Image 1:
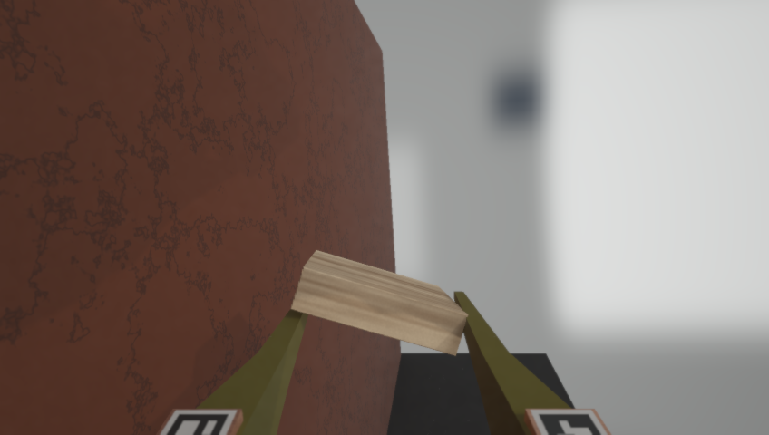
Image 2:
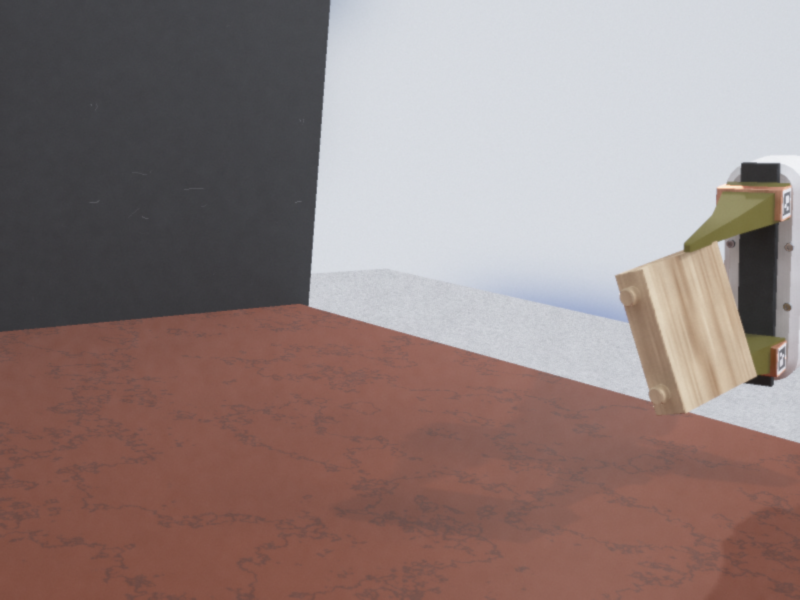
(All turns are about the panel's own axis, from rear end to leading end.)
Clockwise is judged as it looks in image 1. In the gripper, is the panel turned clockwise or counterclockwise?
Clockwise
